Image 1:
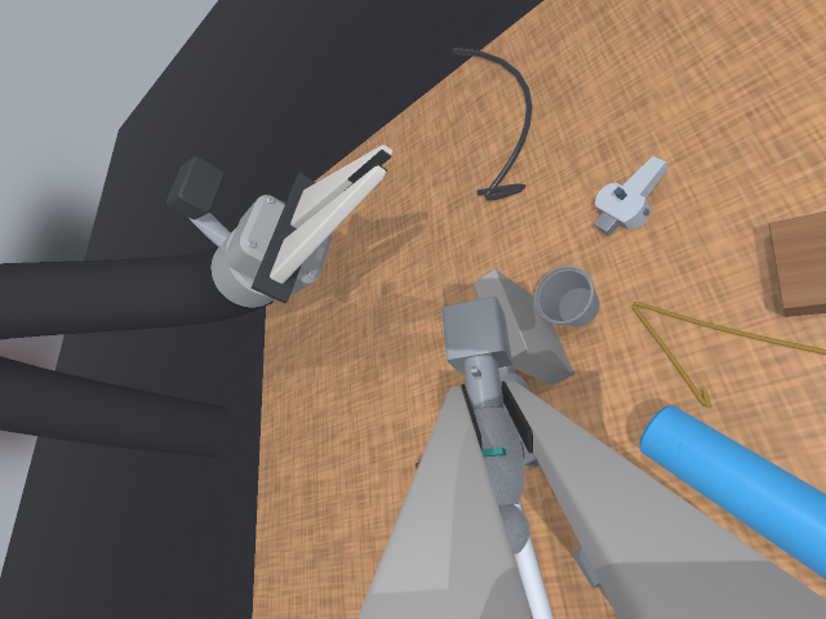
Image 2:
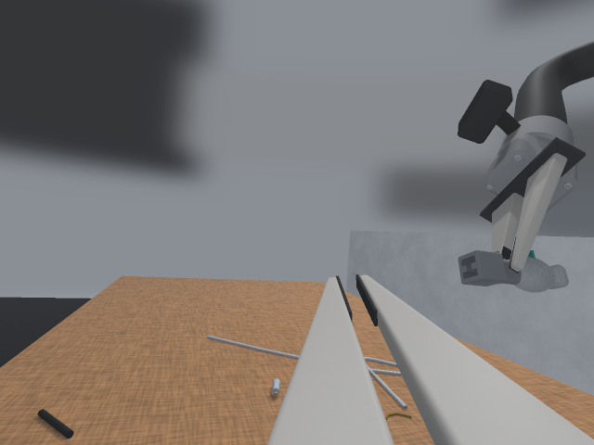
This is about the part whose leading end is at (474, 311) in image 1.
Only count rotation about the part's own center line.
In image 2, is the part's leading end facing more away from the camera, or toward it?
Toward
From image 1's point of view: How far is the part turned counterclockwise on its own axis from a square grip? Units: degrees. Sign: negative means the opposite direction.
18
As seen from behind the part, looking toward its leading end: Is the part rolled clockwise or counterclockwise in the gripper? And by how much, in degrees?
18° counterclockwise
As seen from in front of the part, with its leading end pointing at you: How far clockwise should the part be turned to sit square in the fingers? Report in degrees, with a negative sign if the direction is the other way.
-18
